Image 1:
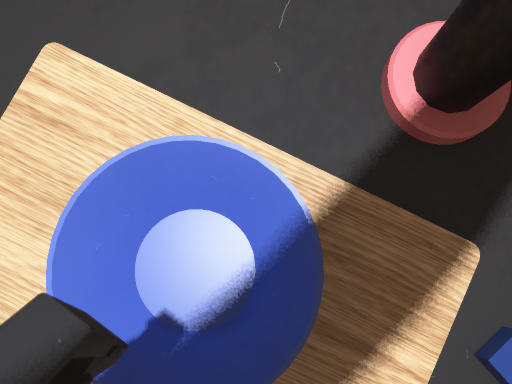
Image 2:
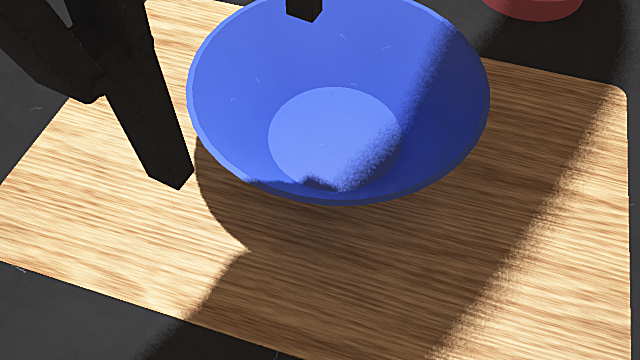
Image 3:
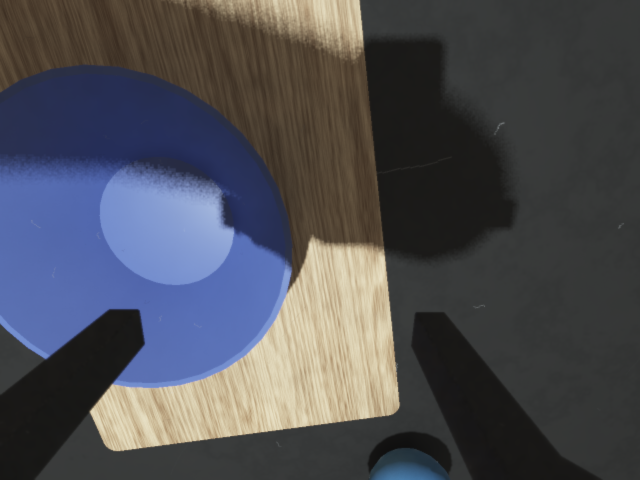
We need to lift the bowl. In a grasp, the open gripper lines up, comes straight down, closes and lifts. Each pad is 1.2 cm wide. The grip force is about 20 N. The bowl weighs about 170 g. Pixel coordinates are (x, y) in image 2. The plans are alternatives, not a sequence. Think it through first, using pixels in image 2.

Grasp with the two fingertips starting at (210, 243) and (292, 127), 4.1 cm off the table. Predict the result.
Way in: clear.
The fingers overlap it by 1.4 cm from their tips.
Width at the pads: 1.4 cm
Once gripped, the pads press on it about 20° from head-on.
Weight: about 170 g
Center of mass: (335, 115), 7.7 cm horizontally from the middle of where it's gripped
That's more twist than the pads can resist.
Answer: It swings in the fingers, since they grip too far from its center of mass.

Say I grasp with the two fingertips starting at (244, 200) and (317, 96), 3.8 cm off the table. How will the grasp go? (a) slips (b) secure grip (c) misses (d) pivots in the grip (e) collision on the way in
Way in: clear.
The fingers overlap it by 1.8 cm from their tips.
Width at the pads: 1.7 cm
Once gripped, the pads press on it about 20° from head-on.
Weight: about 170 g
Center of mass: (335, 115), 7.6 cm horizontally from the middle of where it's gripped
That's more twist than the pads can resist.
Answer: d
